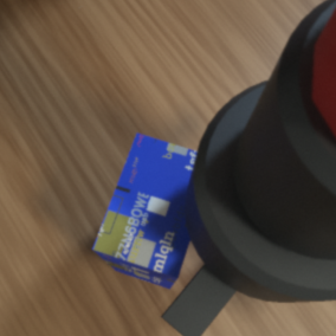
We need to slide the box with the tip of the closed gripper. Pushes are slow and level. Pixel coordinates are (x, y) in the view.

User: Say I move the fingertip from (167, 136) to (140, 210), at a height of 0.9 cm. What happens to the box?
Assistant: It slides, and turns counterclockwise by about 40° (seen from above).
